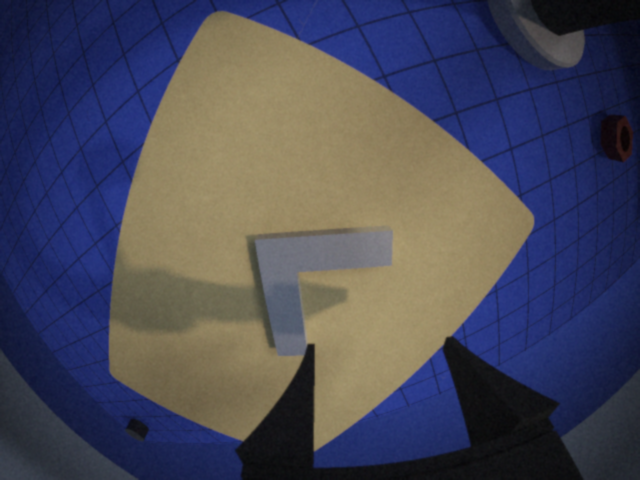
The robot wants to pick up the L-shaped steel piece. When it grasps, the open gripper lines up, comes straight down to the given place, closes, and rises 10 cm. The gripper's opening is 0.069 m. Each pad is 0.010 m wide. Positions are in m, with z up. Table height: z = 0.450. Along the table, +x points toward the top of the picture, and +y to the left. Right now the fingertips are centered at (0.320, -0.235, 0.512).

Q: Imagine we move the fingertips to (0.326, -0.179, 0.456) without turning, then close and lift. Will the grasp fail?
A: No
